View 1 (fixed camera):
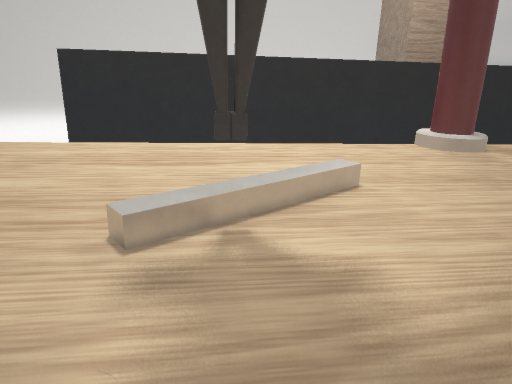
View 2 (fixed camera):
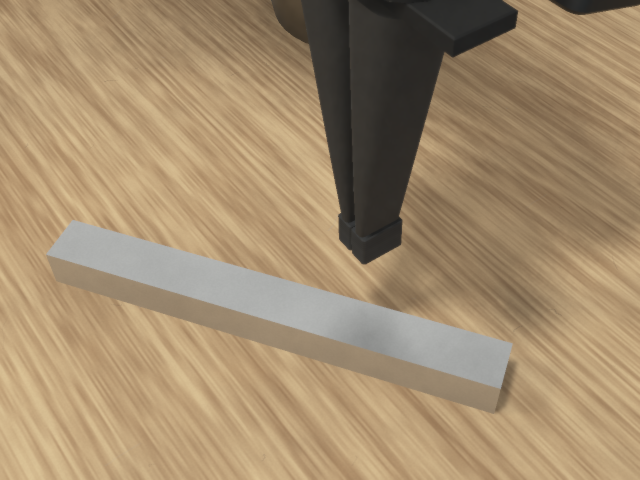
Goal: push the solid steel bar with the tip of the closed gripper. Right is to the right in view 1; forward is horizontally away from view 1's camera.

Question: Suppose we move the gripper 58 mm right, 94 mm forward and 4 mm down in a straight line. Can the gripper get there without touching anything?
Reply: Yes
